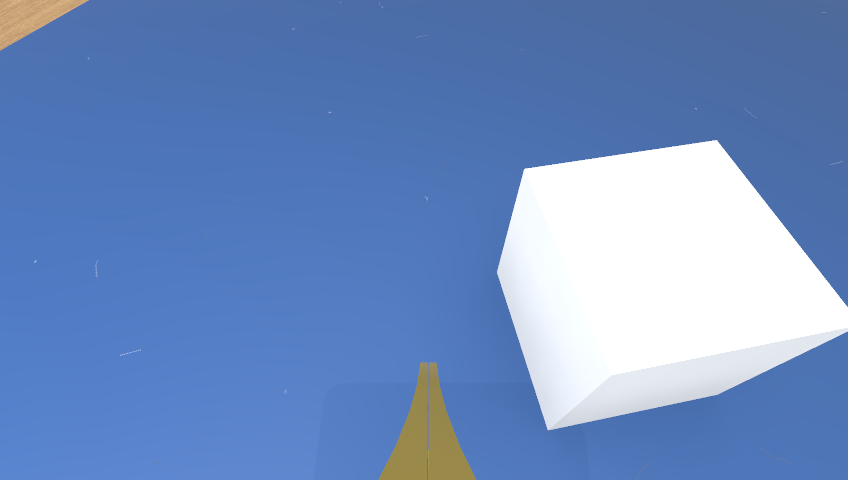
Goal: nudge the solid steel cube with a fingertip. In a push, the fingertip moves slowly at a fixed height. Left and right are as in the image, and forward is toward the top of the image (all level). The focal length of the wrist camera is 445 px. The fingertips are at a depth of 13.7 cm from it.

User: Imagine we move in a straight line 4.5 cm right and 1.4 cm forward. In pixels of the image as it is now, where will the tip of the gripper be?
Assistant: [568, 331]

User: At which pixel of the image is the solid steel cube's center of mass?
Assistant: [628, 291]

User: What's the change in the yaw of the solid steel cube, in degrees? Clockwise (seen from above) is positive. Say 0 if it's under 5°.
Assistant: 0
